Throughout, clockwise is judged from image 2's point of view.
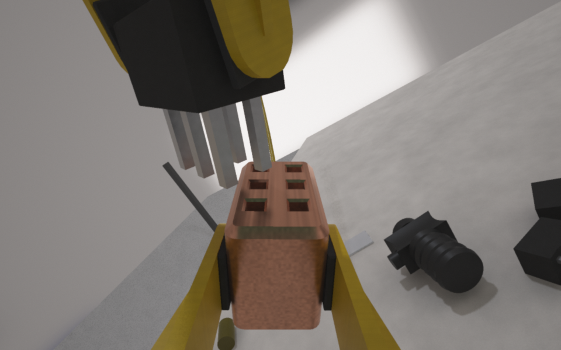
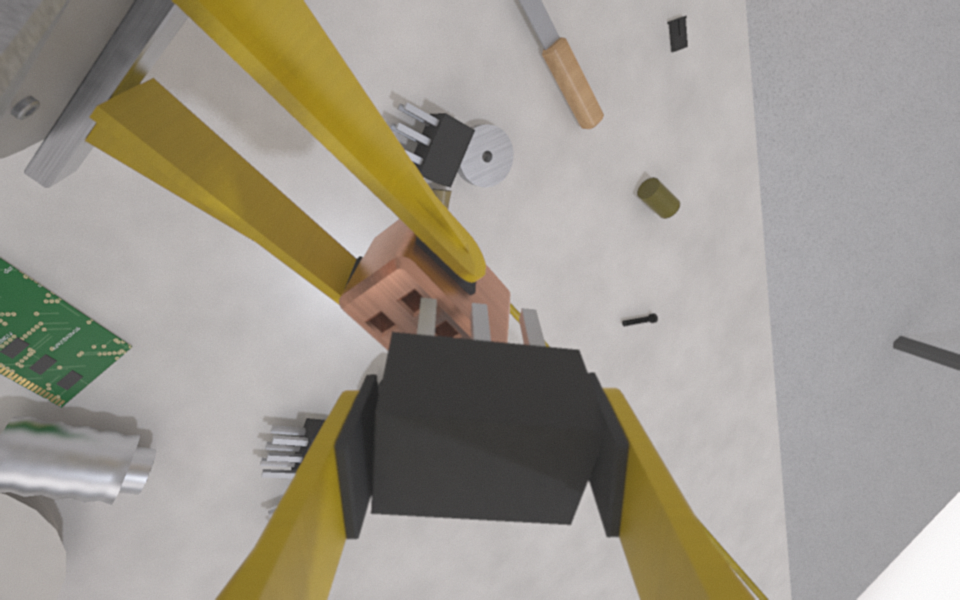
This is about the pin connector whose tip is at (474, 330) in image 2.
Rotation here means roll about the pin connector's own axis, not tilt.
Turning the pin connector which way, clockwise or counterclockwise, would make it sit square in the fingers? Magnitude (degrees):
Counterclockwise, 9°
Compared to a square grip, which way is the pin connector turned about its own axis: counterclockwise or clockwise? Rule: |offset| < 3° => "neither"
Clockwise
